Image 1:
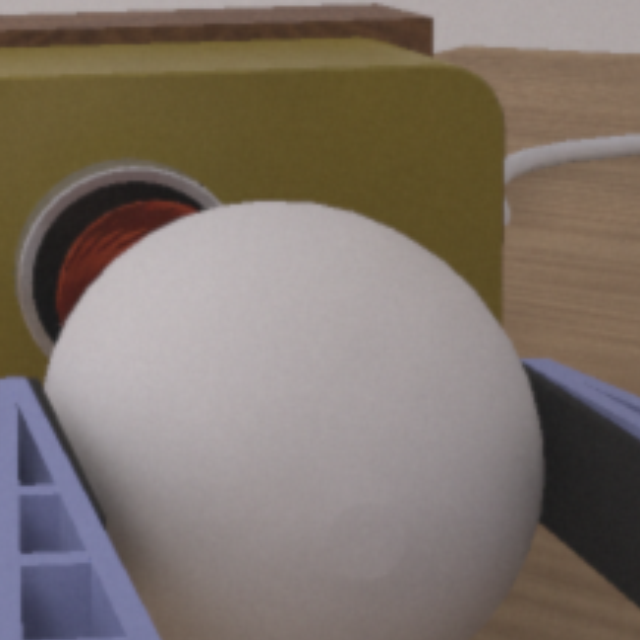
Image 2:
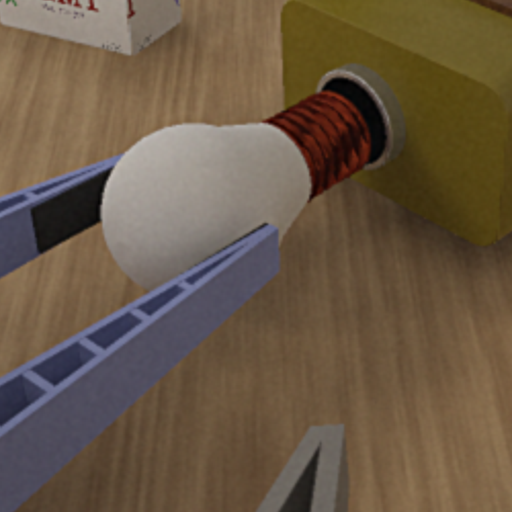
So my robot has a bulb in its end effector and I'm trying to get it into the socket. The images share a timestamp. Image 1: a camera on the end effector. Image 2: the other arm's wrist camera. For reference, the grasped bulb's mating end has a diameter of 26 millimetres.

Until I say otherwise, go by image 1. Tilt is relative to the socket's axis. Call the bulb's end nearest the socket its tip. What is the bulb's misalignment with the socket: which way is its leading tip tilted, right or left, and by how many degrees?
Left, 3 degrees
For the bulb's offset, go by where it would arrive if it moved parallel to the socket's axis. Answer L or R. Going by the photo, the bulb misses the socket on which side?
R
